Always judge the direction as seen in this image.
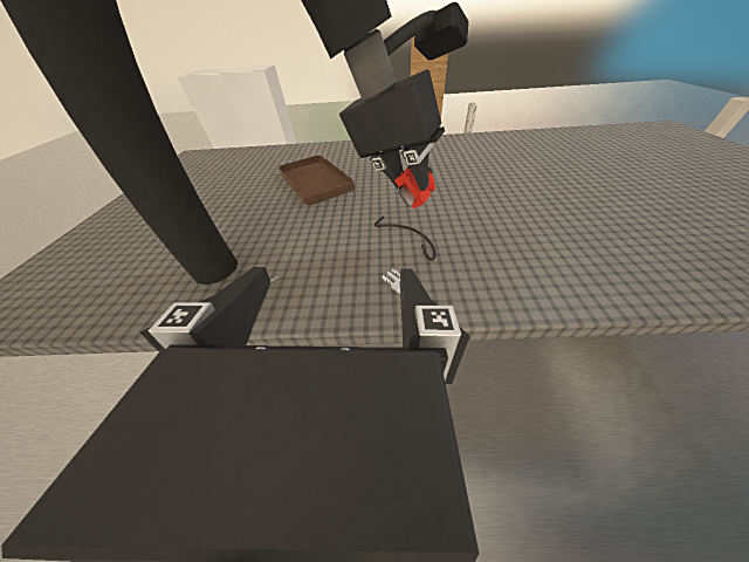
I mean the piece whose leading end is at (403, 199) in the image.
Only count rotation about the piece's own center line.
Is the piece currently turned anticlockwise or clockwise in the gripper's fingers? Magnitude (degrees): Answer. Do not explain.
anticlockwise, 19°

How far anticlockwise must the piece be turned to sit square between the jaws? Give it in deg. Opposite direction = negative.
-19
